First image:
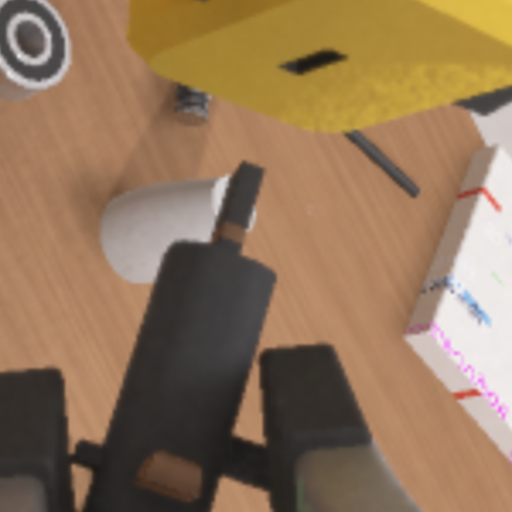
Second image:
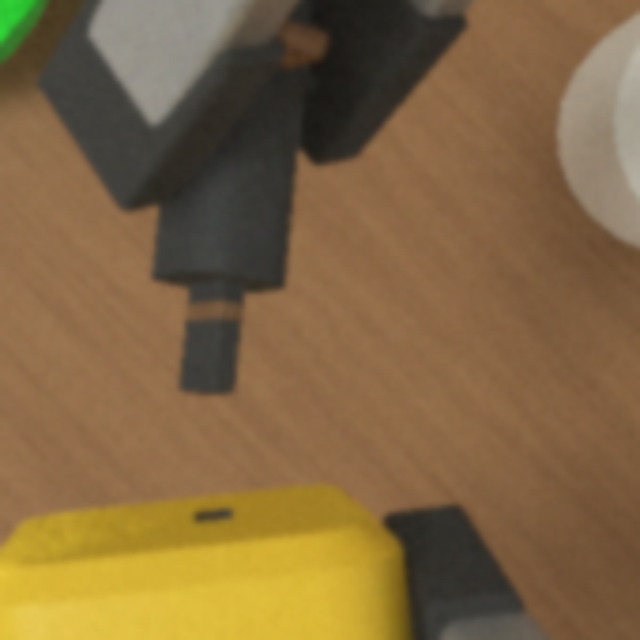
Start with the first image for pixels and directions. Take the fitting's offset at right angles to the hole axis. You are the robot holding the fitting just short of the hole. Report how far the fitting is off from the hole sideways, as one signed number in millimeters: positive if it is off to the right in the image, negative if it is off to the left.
-6.4 mm

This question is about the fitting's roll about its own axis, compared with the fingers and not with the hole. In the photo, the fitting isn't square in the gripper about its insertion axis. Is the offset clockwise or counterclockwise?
Clockwise

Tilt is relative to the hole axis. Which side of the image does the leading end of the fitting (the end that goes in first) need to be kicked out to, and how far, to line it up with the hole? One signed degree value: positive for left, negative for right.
14°

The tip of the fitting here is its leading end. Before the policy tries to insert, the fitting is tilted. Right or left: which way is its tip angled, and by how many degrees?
Right, 14 degrees

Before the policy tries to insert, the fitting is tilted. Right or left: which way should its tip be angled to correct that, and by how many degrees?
Left, 14 degrees

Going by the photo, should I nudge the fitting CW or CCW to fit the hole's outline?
Nudge it 31° CW.

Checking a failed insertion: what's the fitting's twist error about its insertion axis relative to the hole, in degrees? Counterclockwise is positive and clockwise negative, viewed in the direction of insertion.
31°

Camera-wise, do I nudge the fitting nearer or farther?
nearer

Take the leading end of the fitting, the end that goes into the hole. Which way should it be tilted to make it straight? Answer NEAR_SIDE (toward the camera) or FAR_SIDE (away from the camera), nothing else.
NEAR_SIDE
